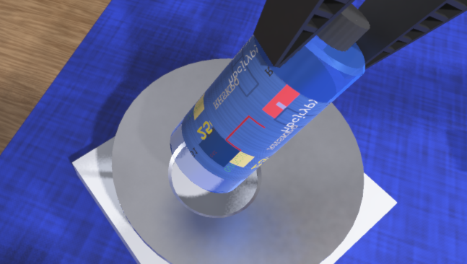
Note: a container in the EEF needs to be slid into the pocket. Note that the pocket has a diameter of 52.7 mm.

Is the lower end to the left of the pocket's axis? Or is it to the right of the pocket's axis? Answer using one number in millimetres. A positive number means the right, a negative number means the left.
-6.6

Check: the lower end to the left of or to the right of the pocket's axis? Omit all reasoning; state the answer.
Left

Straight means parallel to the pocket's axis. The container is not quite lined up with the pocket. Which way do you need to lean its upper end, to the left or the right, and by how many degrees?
To the left, 28°

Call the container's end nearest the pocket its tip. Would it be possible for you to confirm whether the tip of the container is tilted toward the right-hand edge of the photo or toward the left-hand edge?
It is tilted toward the left-hand edge.

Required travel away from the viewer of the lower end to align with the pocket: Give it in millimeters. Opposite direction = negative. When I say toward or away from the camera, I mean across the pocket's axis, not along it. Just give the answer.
12.3

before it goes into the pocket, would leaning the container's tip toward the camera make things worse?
yes

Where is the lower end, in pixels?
(204, 158)

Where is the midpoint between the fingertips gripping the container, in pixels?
(303, 57)

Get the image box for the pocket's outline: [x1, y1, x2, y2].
[171, 135, 258, 214]

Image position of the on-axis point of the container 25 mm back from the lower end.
(232, 129)

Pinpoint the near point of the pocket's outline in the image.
(210, 214)

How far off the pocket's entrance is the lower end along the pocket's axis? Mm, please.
39.1 mm

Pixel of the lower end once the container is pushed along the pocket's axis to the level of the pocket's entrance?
(201, 189)
